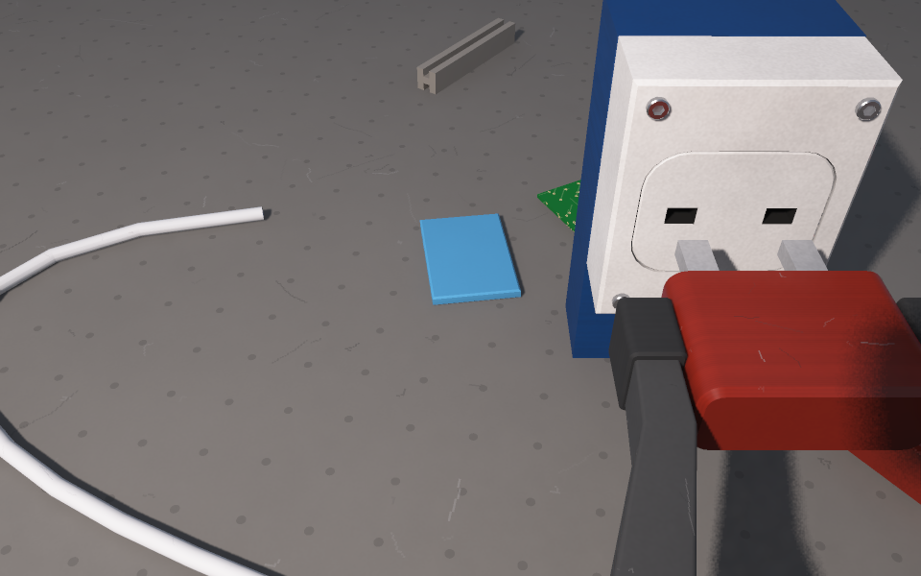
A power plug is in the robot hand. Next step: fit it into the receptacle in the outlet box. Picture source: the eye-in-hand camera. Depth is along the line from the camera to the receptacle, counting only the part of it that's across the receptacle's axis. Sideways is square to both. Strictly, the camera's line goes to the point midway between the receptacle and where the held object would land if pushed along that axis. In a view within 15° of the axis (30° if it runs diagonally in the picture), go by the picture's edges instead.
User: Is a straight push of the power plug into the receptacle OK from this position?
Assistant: Yes. It's lined up and straight, so push it straight in.
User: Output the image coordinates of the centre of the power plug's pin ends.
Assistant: [742, 245]
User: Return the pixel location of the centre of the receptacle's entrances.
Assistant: [730, 216]
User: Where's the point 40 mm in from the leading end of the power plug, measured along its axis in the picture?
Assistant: [802, 389]
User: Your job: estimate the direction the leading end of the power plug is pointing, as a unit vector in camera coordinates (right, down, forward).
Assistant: [0.00, -0.67, 0.74]
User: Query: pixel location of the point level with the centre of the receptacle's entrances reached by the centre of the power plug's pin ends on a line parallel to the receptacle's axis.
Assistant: [729, 215]
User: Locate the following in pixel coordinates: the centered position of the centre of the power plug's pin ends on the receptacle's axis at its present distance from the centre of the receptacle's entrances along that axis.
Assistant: [742, 245]
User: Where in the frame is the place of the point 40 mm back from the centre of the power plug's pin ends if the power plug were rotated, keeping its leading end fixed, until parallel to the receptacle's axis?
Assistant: [801, 389]
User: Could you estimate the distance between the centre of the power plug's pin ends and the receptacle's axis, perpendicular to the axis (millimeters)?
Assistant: 0.1 mm
